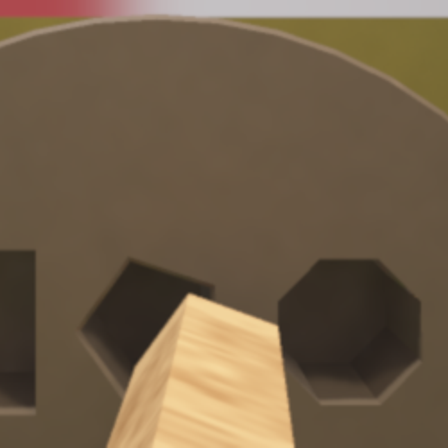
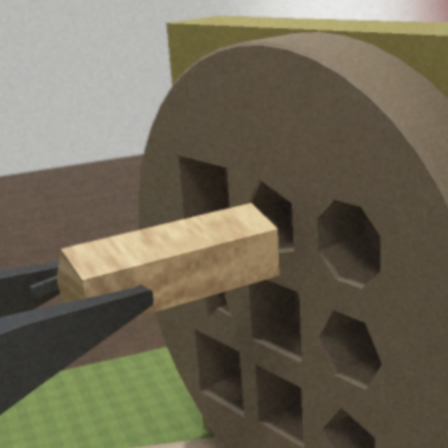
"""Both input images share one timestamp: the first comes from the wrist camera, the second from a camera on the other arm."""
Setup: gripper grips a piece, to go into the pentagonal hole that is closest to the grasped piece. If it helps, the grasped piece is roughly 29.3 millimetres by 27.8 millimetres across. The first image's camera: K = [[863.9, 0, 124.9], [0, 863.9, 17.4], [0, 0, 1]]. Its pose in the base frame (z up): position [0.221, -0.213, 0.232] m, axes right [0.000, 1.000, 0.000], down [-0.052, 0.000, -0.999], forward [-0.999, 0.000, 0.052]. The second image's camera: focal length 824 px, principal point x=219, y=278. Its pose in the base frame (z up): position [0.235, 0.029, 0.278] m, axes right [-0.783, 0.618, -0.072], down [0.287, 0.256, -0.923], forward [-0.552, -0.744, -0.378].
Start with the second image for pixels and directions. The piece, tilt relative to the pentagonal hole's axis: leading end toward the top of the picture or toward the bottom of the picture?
down
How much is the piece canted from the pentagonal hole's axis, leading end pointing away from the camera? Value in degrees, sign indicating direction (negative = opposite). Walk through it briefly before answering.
If it were straight, the piece would be seen about 53° from end-on
It's seen about 60° from end-on
Its tail end leans 60 - 53 = 7° further from the camera, so its leading end points nearer to the camera
Answer: -7
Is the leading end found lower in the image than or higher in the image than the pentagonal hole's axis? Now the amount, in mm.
lower, 7.3 mm
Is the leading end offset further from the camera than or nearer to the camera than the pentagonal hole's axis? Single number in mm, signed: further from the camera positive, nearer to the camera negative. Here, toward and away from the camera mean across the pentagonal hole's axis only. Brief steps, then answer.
The second image: leading end at x=259, y=243, pentagonal hole at x=269, y=220
The first image: leading end at x=213, y=370, pentagonal hole at x=152, y=331
Let g be the gap along the axis, d the offset away from the second image's camera, and s the offset downward in the second image
s ≈ 7.3 mm
In the second image it looks 6.3 mm out along the axis: 0.79 g + 0.62 d - 0.01 s = 6.3
In the first image it looks 11.2 mm across the axis (right is positive): -0.95 d + 0.32 s = 11.2
Solving: g = 15.4 mm, d = -9.3 mm
Answer: -9.3
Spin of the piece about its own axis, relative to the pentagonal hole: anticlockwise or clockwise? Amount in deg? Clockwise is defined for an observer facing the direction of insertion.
0°
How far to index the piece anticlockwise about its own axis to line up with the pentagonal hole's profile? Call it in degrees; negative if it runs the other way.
0
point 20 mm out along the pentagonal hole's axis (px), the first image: x=155, y=364
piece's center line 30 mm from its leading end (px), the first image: x=207, y=434
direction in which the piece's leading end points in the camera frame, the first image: [0.13, 0.06, 0.99]
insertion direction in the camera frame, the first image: [0.00, 0.05, 1.00]
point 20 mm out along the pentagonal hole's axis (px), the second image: x=230, y=233
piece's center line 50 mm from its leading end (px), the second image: x=139, y=275
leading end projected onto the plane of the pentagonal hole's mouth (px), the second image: x=289, y=233
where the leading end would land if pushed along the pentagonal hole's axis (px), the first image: x=206, y=345
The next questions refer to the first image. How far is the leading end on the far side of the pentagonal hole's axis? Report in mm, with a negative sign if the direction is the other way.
4.9
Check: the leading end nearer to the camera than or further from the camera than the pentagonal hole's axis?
further
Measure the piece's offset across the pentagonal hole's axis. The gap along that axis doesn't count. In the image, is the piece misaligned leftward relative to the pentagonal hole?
No
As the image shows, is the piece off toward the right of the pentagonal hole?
Yes
